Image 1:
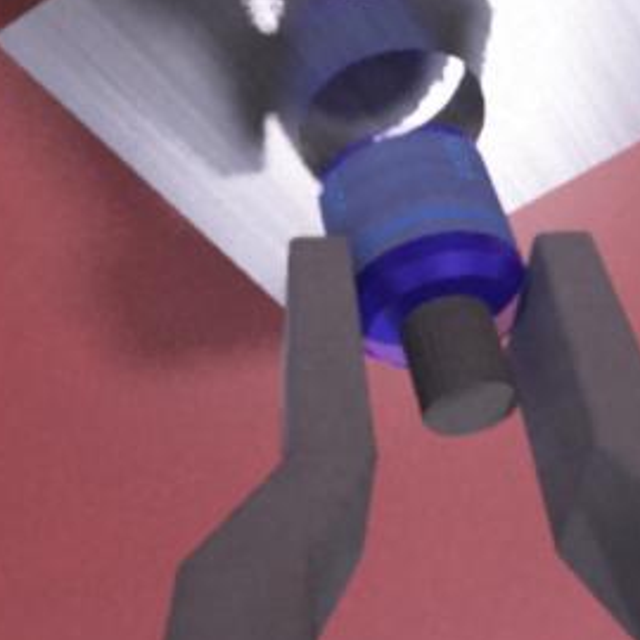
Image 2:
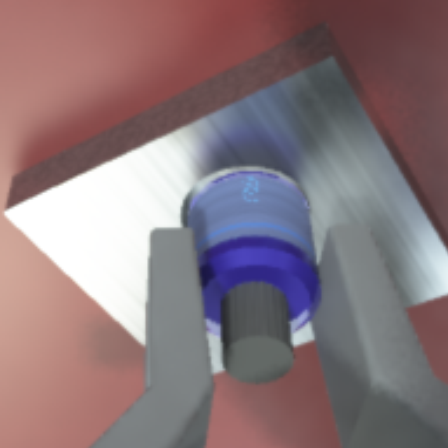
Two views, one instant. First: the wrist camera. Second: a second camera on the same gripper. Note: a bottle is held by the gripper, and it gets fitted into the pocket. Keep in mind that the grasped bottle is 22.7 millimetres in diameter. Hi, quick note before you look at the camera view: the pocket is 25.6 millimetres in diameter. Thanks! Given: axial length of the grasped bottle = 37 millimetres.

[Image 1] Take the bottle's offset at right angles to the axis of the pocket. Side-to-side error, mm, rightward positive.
-1 mm
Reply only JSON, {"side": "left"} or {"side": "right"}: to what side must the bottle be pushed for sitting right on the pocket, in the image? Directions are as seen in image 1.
{"side": "right"}
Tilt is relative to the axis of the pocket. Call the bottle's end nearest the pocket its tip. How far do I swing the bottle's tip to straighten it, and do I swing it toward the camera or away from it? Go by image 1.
5°, away from the camera
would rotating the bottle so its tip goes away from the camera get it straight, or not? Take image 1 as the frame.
yes
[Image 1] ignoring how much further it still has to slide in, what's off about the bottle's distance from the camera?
it's too far
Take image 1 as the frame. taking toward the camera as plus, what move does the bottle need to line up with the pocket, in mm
+4 mm
